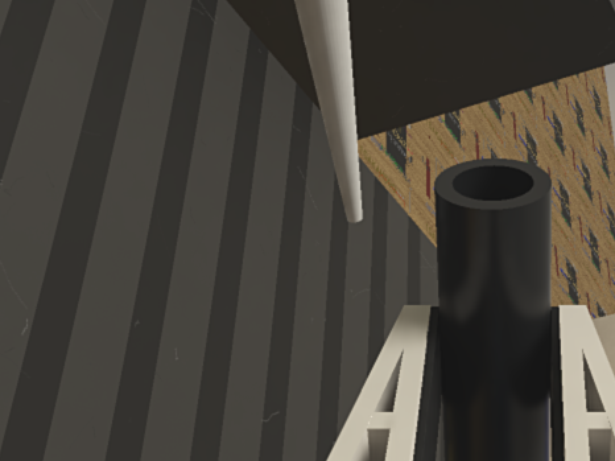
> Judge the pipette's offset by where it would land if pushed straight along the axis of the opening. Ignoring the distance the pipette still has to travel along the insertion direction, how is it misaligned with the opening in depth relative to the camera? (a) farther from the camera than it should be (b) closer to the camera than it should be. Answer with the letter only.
b
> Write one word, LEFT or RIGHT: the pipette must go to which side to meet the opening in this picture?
RIGHT
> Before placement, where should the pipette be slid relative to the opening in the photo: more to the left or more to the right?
It should be slid more to the right.
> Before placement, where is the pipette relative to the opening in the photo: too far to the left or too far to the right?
It's too far to the left.
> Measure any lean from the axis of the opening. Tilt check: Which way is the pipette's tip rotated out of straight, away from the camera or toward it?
The tip is rotated 3° away from the camera.
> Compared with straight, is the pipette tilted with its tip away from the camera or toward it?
It's tilted with its tip away from the camera.
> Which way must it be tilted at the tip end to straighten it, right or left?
left
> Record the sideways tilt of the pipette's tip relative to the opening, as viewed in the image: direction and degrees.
Right, 4°
